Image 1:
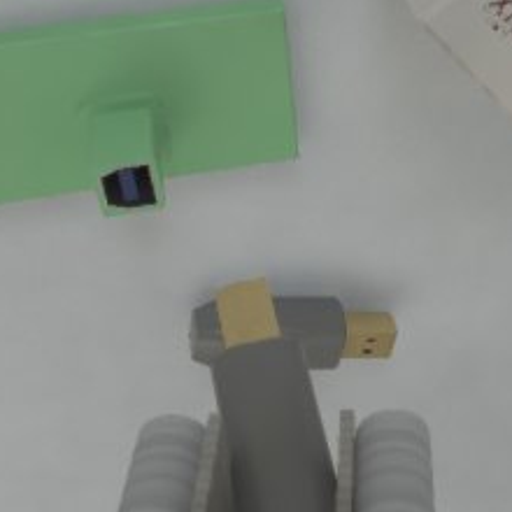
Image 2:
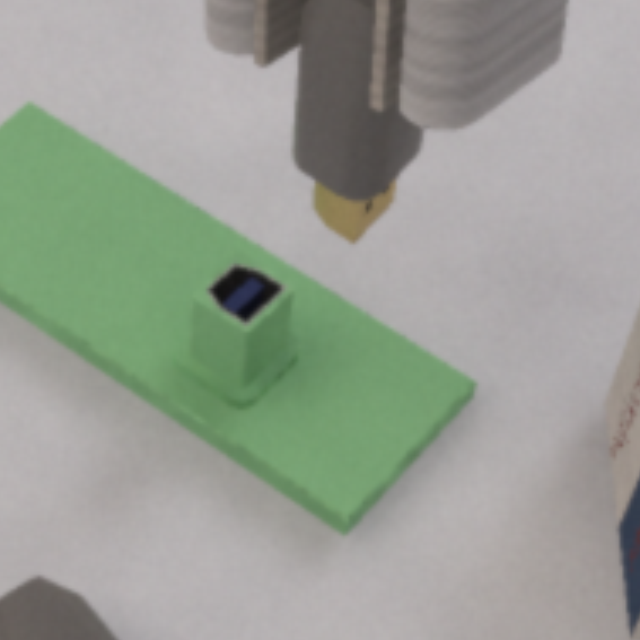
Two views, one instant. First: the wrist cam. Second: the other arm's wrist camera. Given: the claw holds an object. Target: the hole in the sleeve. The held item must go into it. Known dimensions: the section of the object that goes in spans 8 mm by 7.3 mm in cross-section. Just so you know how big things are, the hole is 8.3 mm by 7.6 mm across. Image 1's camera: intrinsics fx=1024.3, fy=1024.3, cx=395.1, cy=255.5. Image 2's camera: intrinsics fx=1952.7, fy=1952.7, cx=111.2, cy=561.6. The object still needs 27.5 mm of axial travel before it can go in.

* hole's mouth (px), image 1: (128, 188)
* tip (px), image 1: (242, 297)
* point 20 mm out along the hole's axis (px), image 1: (135, 277)
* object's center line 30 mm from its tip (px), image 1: (284, 487)
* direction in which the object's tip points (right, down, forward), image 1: [-0.27, -0.76, 0.59]
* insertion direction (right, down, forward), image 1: [-0.23, -0.69, 0.69]
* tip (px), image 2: (349, 208)
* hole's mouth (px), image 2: (243, 291)
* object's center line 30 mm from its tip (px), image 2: (368, 49)
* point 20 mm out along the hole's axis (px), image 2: (252, 192)
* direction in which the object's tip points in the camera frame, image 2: [0.04, 0.42, 0.91]
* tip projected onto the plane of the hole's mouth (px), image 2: (328, 346)
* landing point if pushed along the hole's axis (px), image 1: (221, 174)

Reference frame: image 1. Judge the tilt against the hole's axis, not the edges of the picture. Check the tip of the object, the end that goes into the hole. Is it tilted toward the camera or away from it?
Toward the camera

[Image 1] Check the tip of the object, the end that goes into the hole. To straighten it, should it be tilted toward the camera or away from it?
Away from it

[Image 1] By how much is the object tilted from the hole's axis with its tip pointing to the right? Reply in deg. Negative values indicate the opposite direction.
-2.9

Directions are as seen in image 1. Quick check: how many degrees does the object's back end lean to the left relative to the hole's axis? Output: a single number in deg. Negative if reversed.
-2.9

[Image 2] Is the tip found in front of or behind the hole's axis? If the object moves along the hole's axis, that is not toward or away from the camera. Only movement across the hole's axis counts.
in front

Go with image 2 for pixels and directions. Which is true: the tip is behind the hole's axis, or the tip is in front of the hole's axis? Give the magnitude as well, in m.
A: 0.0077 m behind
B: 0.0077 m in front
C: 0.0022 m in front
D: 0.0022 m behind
B

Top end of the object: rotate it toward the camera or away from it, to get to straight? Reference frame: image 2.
Away

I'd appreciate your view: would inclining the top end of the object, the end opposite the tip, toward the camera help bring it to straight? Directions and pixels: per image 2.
No
